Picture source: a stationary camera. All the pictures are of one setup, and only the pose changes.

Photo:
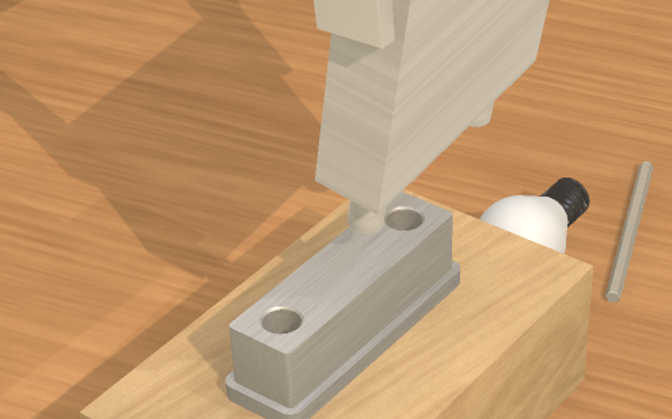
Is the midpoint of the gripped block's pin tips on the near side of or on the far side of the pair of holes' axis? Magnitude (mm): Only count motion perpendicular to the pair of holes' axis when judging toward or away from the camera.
far side, 20 mm
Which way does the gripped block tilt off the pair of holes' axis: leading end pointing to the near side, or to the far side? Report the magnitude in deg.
far side, 9°
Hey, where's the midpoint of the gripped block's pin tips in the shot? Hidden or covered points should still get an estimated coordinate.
(421, 168)
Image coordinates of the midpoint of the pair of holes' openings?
(344, 267)

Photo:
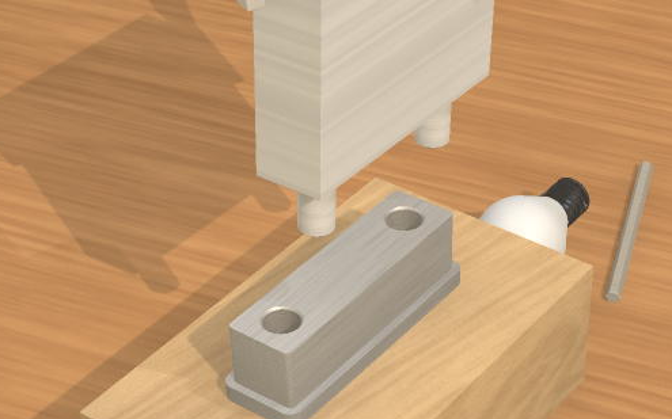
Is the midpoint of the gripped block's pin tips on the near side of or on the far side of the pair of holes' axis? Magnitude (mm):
far side, 8 mm
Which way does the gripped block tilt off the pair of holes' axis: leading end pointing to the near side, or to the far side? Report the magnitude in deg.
near side, 3°
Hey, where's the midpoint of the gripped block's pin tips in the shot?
(376, 182)
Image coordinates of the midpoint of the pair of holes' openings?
(344, 267)

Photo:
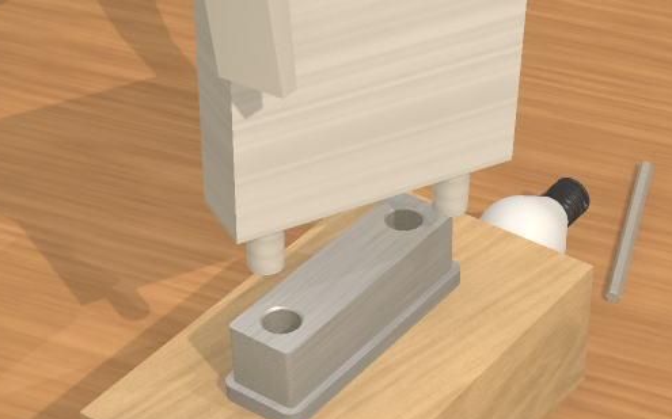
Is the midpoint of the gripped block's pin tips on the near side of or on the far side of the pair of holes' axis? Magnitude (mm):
near side, 3 mm
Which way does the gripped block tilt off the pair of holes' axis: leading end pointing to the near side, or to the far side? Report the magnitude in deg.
far side, 2°
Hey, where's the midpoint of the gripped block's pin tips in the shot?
(359, 236)
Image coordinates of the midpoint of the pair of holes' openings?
(344, 267)

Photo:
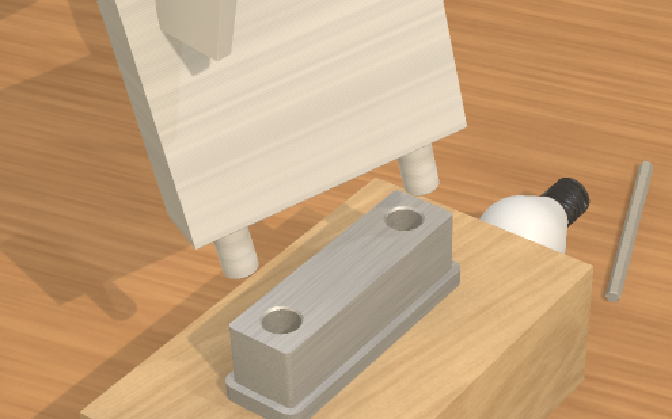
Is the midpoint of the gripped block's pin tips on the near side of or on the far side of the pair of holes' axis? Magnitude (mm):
far side, 2 mm
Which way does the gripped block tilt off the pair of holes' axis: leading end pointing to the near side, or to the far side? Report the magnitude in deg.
near side, 2°
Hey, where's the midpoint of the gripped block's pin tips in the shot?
(333, 227)
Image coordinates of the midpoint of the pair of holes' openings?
(344, 267)

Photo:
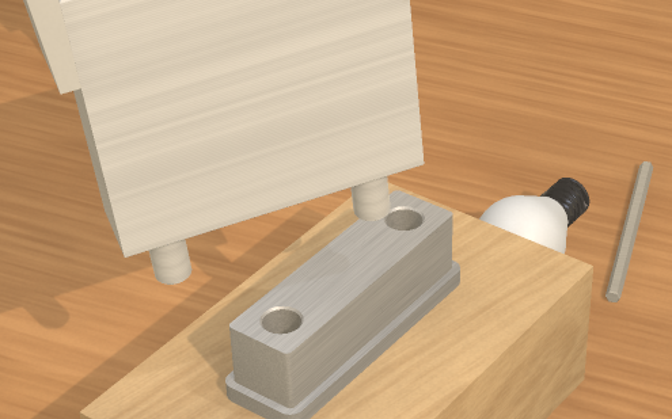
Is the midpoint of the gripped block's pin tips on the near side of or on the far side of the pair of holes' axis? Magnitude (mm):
near side, 8 mm
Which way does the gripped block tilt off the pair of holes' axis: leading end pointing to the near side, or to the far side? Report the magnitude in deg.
far side, 4°
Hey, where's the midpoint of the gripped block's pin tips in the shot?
(274, 242)
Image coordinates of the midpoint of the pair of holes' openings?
(344, 267)

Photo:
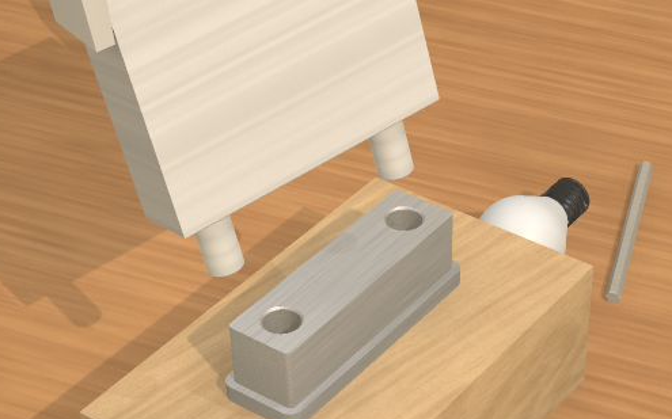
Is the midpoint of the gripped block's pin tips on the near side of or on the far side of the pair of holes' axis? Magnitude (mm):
near side, 8 mm
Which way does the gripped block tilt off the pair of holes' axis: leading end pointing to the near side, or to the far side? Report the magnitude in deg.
near side, 8°
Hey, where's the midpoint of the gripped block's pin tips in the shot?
(313, 219)
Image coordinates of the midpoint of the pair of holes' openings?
(344, 267)

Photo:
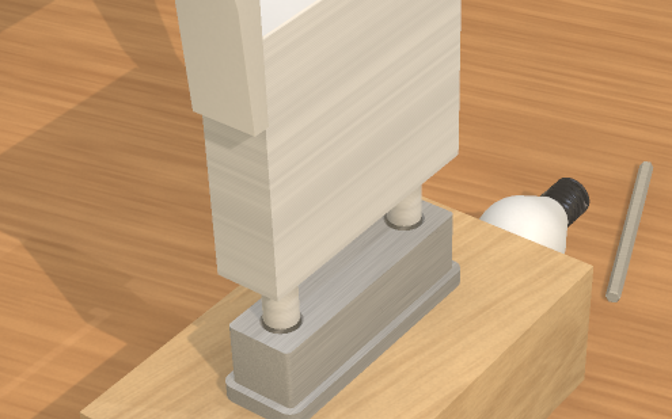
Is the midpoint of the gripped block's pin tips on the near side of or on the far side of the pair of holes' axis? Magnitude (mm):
0 mm
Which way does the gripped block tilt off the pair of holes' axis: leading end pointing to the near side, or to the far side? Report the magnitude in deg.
0°
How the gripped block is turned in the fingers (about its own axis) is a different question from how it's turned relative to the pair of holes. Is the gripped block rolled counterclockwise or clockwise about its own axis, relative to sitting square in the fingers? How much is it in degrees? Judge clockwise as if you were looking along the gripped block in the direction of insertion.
0°
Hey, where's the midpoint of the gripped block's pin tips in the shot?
(344, 266)
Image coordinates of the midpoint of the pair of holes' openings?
(344, 267)

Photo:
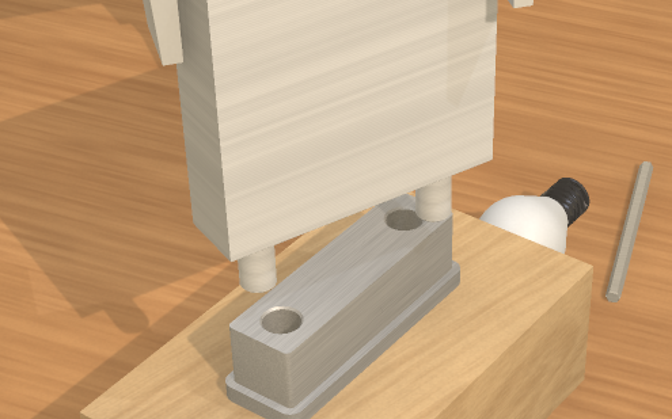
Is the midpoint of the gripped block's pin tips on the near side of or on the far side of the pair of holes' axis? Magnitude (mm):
near side, 3 mm
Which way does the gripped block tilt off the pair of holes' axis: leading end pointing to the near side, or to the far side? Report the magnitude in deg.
0°
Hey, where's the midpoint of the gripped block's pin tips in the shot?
(347, 247)
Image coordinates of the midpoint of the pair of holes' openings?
(344, 267)
